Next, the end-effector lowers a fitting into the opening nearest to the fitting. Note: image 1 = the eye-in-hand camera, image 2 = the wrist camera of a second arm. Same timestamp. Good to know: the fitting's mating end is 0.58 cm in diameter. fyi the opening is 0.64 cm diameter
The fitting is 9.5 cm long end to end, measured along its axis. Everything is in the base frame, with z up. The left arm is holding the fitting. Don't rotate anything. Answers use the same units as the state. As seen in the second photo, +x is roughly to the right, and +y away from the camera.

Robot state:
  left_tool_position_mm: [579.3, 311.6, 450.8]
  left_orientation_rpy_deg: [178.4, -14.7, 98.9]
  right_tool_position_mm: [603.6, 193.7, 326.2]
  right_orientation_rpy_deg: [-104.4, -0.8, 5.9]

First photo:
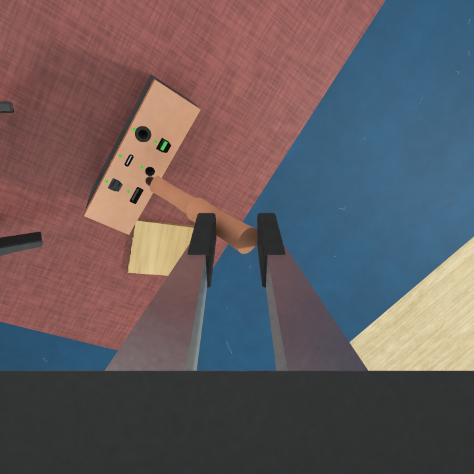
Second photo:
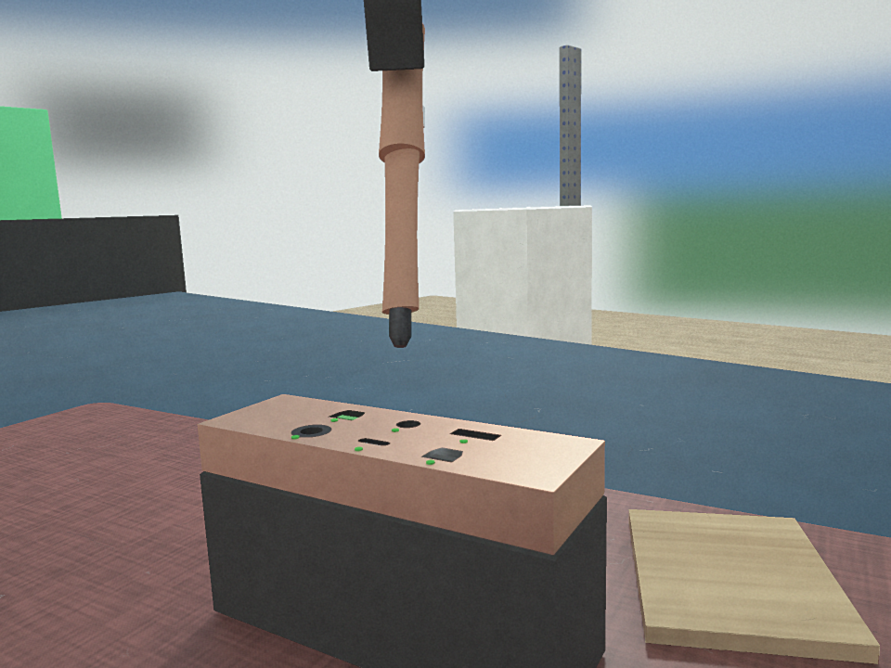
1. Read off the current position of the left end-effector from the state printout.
[579.3, 311.6, 450.8]
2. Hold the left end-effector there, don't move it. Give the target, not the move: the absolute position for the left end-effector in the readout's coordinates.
[579.3, 311.6, 450.8]
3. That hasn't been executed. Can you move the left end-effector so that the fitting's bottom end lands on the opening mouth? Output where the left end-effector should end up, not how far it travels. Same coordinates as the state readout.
[580.2, 313.7, 429.4]
